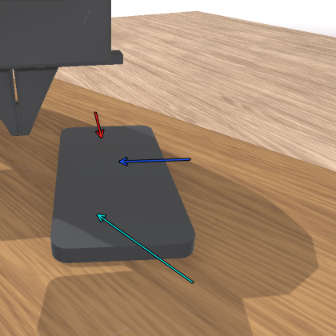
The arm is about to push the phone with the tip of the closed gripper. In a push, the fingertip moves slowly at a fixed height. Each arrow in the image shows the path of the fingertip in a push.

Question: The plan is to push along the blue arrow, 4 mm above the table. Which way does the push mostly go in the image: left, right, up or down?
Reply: left

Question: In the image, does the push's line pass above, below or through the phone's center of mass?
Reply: Above it

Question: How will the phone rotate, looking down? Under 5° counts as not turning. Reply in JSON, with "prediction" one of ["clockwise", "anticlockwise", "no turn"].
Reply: {"prediction": "anticlockwise"}
